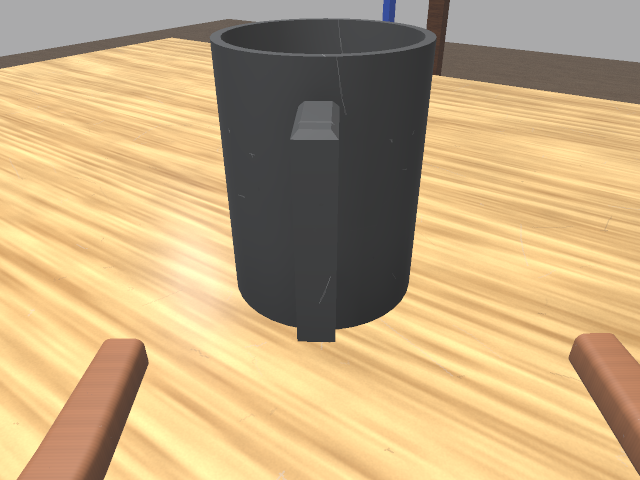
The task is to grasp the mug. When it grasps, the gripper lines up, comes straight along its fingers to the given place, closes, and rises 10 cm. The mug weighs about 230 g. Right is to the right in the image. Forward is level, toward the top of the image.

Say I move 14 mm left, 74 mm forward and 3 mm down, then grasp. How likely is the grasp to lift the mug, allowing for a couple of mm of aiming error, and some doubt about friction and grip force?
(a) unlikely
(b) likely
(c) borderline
b

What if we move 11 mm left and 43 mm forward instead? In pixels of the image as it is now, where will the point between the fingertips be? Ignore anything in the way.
[313, 250]

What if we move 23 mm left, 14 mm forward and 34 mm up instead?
[258, 192]

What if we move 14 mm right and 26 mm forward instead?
[404, 283]

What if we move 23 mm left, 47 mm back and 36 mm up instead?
[197, 421]

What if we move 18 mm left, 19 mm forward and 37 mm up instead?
[282, 169]

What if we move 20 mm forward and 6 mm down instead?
[353, 315]

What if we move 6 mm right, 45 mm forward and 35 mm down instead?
[363, 332]

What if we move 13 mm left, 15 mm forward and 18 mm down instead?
[305, 361]
